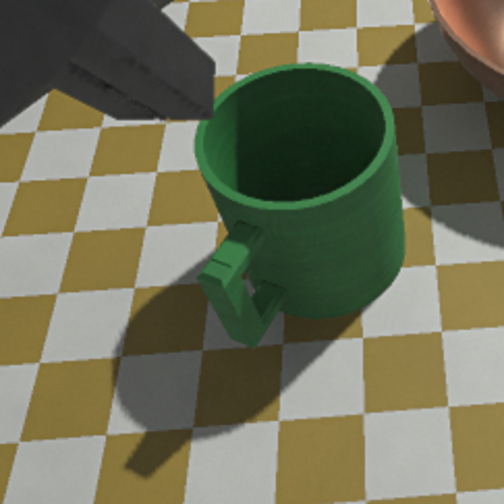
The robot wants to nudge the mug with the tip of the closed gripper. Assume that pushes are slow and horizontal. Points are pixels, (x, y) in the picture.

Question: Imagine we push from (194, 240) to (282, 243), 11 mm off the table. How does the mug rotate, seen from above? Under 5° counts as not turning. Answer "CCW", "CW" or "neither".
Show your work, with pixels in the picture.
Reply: In the picture, it goes mostly right.
The center of mass is at (307, 214). Projected to the push's height, it's at (316, 245).
The push's line passes through the center of mass.
Pushing right, through the center of mass, slides it with almost no turn.
Answer: neither
